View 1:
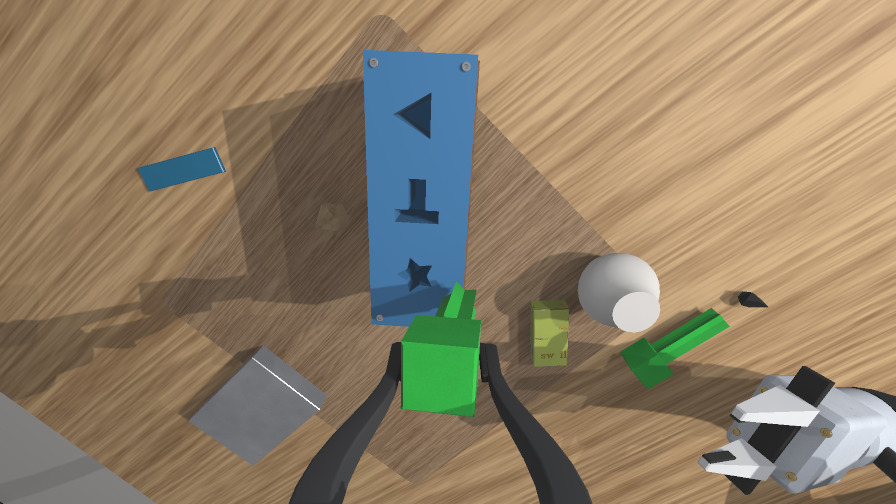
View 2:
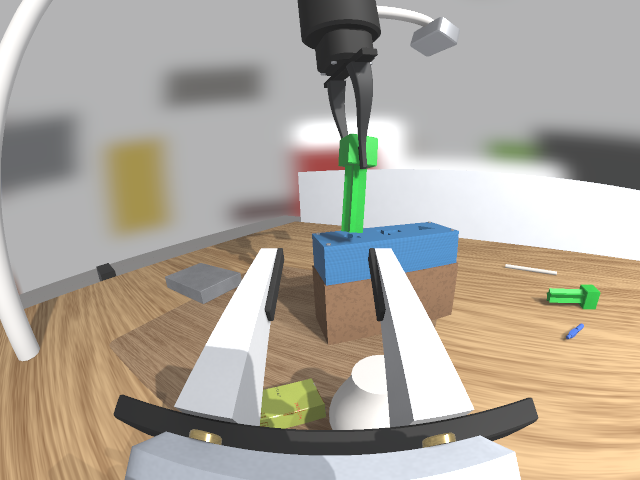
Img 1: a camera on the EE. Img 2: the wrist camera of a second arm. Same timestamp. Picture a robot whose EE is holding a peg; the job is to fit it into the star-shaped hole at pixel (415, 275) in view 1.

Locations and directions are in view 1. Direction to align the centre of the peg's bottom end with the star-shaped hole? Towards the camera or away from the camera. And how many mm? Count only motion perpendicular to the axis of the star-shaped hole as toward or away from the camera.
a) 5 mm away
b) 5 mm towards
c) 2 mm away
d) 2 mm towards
b

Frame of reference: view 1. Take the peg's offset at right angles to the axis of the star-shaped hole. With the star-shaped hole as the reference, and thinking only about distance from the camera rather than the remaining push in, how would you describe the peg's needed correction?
Closer to the camera

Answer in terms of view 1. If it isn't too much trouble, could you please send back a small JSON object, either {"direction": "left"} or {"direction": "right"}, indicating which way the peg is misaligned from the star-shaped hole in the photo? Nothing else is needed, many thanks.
{"direction": "right"}

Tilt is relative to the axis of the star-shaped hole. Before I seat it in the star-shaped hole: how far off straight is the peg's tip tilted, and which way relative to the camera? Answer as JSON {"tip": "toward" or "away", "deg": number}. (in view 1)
{"tip": "away", "deg": 7}

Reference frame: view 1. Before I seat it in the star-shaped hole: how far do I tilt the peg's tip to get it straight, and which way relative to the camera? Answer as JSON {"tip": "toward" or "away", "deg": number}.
{"tip": "toward", "deg": 7}
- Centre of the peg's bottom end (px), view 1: (461, 298)
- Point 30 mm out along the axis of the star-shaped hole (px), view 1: (408, 298)
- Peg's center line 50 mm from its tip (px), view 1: (450, 336)
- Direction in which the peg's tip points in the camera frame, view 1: [0.13, -0.22, 0.97]
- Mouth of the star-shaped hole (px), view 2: (351, 235)
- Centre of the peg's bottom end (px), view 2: (352, 231)
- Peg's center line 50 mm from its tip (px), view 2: (356, 176)
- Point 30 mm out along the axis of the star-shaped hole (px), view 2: (350, 206)
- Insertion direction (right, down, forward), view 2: [0.04, 0.97, 0.25]
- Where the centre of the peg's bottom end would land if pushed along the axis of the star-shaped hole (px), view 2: (353, 243)
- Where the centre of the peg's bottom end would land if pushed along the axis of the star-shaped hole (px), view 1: (461, 290)

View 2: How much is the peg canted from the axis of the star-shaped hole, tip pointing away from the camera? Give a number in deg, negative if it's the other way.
-7

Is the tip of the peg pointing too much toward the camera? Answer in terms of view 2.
Yes
